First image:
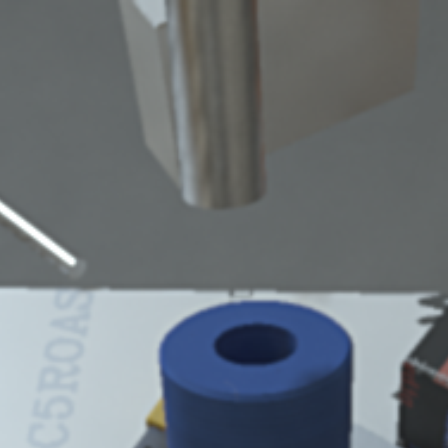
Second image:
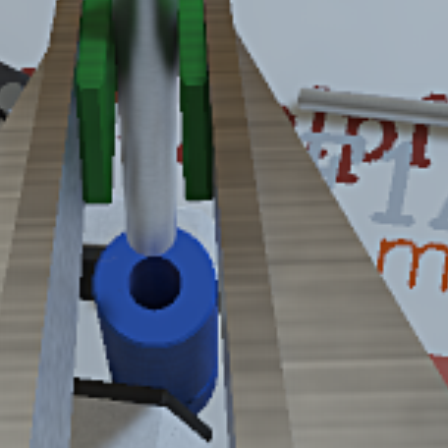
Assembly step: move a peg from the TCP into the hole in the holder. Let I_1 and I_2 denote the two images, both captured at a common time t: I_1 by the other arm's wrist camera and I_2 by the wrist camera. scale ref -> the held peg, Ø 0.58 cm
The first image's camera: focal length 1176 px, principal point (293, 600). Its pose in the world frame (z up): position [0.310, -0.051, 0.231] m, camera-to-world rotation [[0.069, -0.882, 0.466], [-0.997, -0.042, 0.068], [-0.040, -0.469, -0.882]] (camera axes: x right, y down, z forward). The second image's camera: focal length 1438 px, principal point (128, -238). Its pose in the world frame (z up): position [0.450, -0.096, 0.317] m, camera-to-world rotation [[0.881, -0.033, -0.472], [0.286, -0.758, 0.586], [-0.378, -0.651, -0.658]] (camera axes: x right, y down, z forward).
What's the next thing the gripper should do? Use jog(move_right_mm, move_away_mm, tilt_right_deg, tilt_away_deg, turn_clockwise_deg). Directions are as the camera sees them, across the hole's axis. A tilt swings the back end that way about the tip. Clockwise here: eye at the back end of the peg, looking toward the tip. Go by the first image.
jog(1.8, 0.2, 1, -2, 0)
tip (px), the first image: (224, 192)
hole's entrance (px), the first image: (255, 344)
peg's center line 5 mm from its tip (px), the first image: (219, 118)
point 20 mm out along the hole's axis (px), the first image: (245, 70)
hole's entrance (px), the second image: (154, 282)
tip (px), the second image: (151, 231)
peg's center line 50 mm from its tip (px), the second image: (145, 15)
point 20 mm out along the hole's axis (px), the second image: (147, 220)
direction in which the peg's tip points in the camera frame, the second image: [0.02, 0.63, 0.77]
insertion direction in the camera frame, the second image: [0.05, 0.62, 0.78]
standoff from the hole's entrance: 12.0 mm
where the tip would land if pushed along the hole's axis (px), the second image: (154, 268)
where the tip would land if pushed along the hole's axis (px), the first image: (232, 346)
